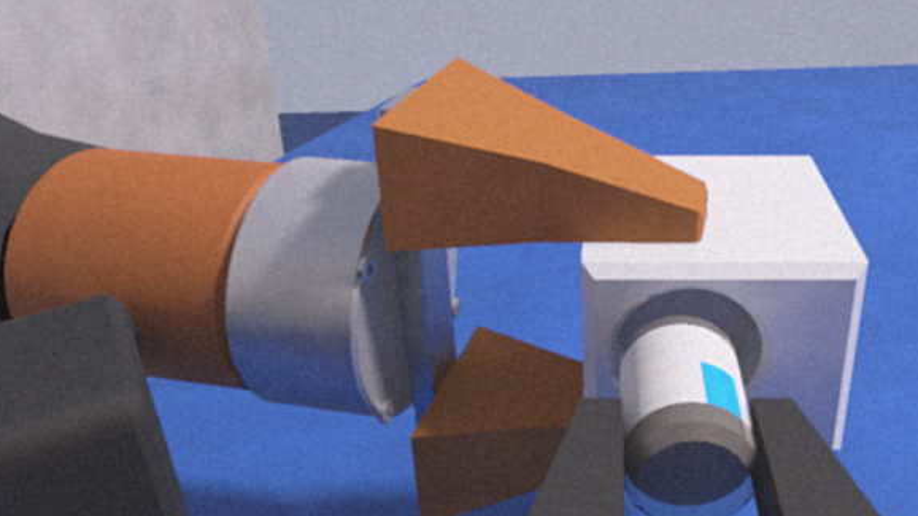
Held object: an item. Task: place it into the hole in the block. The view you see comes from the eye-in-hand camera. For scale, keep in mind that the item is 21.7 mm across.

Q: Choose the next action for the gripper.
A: It's lined up and straight, so slide it straight in.
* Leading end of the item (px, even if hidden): (677, 358)
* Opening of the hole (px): (688, 356)
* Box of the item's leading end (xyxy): [630, 319, 723, 395]
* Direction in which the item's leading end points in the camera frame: [0.00, -0.43, 0.90]
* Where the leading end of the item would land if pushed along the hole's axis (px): (676, 357)
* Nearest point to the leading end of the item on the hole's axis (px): (688, 357)
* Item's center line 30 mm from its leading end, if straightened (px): (691, 470)
